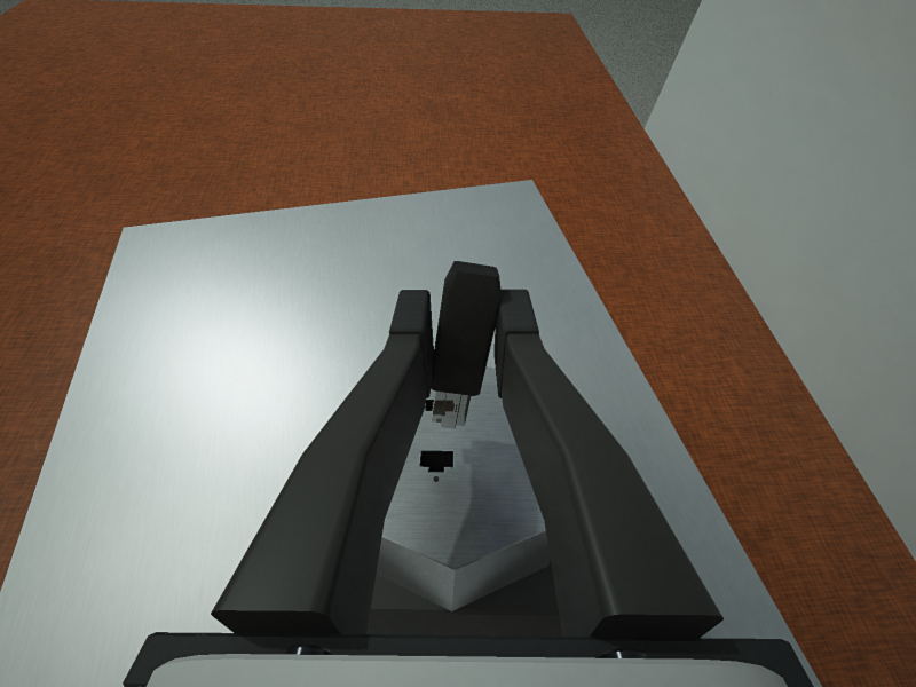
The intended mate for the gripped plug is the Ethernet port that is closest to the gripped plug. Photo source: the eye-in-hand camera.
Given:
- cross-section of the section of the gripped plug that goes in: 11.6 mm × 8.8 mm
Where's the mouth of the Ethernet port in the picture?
(436, 458)
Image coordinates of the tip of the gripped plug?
(448, 418)
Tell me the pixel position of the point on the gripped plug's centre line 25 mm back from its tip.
(459, 357)
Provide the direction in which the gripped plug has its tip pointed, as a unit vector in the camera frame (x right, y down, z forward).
[-0.16, 0.87, 0.47]
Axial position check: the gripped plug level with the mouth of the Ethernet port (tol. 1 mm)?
no
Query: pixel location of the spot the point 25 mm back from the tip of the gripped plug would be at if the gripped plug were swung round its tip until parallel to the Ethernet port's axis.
(450, 362)
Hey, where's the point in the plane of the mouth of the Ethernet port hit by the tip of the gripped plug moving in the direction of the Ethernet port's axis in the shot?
(446, 450)
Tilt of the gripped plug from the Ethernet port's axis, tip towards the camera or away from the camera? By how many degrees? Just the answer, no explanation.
7 degrees towards
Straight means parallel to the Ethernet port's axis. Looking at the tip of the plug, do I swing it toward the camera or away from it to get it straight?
Away
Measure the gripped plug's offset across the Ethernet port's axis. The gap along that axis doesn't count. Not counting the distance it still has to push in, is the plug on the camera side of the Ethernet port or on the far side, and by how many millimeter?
On the far side, 4 mm.
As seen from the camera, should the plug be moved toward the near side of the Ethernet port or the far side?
near
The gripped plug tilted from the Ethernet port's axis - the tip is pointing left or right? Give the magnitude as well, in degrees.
7 degrees left
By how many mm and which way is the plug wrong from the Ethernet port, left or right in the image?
4 mm right
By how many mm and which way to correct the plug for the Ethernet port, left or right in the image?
4 mm left
